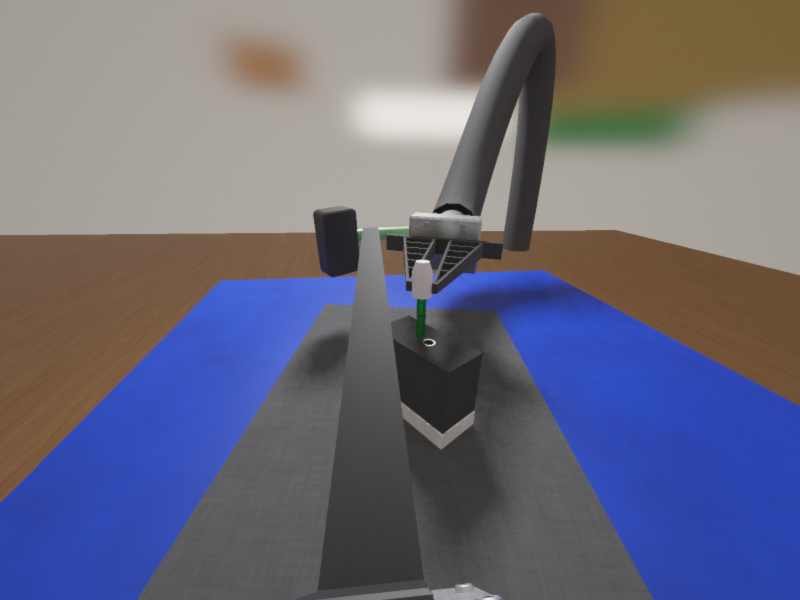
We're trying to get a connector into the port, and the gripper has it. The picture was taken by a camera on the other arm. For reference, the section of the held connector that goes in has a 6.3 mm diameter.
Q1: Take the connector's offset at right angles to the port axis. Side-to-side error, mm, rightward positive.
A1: -6 mm

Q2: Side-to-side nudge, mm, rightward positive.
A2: 6 mm

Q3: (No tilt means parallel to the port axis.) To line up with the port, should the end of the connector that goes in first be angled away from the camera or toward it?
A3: away

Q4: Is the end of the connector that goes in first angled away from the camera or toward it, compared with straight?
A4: toward

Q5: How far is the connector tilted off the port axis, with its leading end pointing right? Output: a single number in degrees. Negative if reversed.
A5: +2

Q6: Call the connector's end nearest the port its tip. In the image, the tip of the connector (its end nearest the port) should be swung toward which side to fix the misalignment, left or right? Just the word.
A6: left

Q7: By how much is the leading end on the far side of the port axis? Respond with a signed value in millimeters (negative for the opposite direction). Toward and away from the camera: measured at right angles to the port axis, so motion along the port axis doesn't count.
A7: +2

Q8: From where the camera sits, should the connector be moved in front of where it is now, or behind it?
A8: in front

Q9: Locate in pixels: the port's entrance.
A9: [428, 342]

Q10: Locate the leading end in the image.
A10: [420, 337]

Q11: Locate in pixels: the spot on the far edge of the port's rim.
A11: [429, 339]

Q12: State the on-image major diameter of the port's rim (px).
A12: 10 px

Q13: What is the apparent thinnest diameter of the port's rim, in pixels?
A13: 5 px

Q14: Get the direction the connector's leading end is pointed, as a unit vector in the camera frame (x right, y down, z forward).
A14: [-0.01, 0.95, 0.31]

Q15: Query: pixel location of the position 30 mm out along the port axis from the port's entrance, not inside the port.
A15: [431, 302]

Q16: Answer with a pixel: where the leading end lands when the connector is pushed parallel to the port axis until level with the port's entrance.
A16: [420, 340]
